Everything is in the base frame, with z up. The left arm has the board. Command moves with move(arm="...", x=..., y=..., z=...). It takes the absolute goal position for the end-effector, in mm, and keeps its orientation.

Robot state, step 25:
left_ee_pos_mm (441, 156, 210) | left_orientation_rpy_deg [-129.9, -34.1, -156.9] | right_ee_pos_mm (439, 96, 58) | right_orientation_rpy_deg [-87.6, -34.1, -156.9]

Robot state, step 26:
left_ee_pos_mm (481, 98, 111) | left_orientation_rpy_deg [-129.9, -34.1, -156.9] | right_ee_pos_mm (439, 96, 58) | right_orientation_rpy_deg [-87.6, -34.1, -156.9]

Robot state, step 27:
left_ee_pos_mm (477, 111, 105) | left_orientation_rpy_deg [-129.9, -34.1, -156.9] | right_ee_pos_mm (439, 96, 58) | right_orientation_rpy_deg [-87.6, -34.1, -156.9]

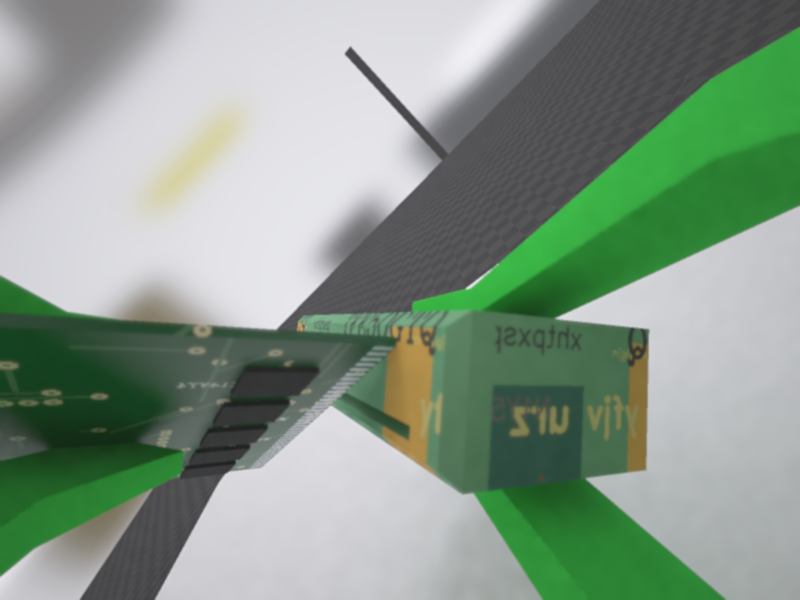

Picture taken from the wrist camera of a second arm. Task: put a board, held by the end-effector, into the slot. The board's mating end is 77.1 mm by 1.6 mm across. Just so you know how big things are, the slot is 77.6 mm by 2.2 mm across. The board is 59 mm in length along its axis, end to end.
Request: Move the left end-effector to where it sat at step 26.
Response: move(arm="left", x=481, y=98, z=111)

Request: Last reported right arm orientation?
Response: [-87.6, -34.1, -156.9]
